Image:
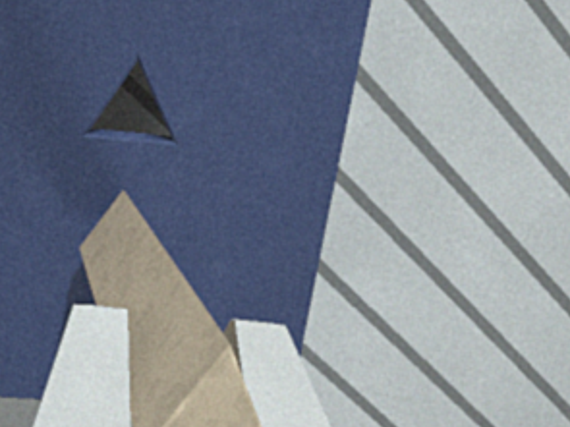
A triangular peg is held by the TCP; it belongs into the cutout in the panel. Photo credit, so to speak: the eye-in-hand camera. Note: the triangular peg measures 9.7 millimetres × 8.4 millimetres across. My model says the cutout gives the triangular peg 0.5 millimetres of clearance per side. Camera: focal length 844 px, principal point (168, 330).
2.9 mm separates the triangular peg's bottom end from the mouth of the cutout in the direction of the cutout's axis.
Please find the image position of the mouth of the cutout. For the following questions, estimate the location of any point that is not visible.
(132, 113)
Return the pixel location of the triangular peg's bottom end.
(117, 230)
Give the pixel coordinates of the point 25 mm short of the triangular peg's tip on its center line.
(143, 281)
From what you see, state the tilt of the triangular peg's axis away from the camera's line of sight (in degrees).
14°
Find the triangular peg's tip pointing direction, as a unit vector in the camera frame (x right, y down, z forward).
[-0.17, -0.33, 0.93]
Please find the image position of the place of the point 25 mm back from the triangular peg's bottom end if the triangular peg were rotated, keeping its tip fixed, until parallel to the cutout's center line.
(121, 309)
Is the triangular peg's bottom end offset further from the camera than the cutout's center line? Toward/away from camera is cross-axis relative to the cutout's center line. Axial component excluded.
Yes
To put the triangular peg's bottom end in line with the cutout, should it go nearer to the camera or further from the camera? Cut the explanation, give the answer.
Nearer
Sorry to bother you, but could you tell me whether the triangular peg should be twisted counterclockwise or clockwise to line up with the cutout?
Counterclockwise
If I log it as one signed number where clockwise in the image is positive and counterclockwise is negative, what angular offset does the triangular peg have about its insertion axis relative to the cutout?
3°
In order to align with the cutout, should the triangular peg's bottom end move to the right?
Yes
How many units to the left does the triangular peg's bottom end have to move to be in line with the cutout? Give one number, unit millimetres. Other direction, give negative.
-3.3
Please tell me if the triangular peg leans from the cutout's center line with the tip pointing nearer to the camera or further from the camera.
Further
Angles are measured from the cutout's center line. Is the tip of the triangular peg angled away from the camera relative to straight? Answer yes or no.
yes
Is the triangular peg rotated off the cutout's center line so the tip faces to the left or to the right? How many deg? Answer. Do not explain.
Left, 6°
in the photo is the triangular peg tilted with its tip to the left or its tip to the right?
left
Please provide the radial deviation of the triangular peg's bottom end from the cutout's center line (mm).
15.2 mm
